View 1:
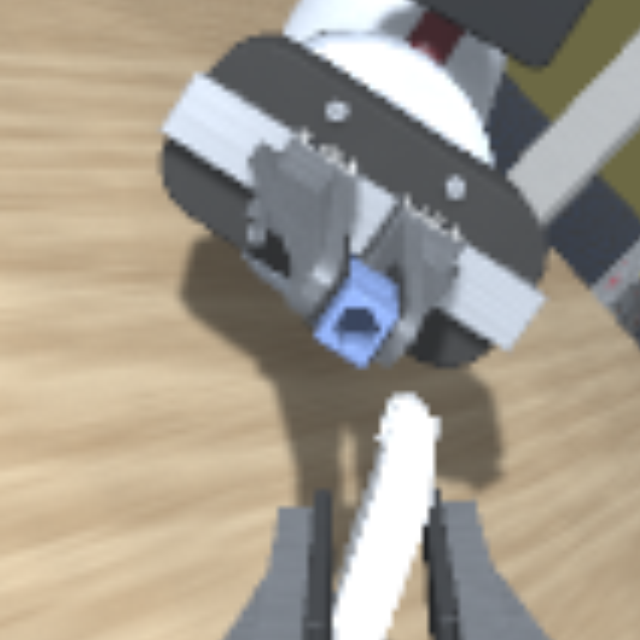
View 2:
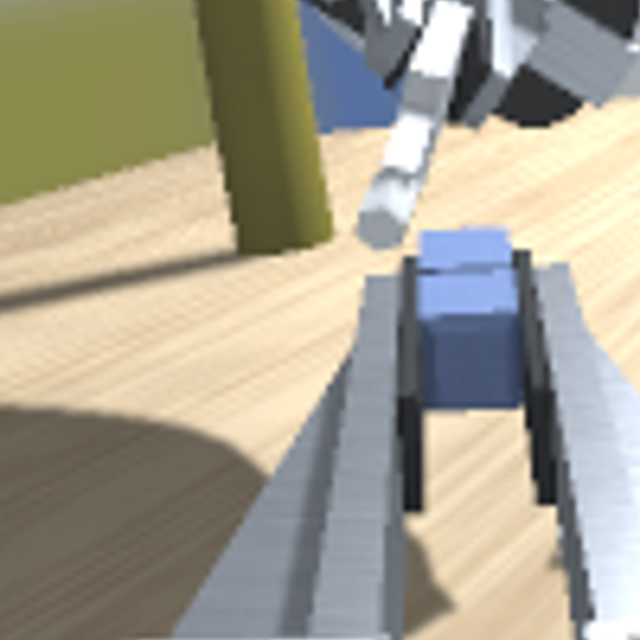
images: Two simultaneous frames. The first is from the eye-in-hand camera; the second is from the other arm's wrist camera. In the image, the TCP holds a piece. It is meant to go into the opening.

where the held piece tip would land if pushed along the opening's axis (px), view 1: (401, 373)
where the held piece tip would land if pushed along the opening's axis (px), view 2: (374, 296)
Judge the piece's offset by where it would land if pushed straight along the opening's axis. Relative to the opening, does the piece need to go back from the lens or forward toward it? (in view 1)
Forward toward the lens, 8.3 mm.
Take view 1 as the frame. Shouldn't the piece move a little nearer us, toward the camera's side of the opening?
Yes
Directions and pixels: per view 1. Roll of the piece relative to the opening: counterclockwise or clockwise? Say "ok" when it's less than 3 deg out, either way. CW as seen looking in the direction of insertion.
counterclockwise
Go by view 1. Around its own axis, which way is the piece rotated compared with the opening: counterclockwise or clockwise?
counterclockwise
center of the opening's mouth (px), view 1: (356, 328)
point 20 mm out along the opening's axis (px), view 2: (463, 208)
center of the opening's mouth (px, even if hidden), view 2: (466, 271)
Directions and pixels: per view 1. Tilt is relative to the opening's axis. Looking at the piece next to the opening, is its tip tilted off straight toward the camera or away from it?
Its tip is tilted off away from the camera.
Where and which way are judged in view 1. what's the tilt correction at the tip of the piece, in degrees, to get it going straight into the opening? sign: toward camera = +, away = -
+6°
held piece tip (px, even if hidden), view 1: (405, 412)
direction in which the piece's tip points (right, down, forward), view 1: [0.07, -0.16, 0.98]
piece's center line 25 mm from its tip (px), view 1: (397, 456)
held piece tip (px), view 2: (380, 230)
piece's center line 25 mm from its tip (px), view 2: (406, 157)
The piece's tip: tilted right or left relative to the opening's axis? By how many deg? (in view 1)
4 deg right
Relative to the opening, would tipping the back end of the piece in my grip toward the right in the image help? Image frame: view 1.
Yes
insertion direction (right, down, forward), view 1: [-0.01, -0.26, 0.97]
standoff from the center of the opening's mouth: 20.1 mm
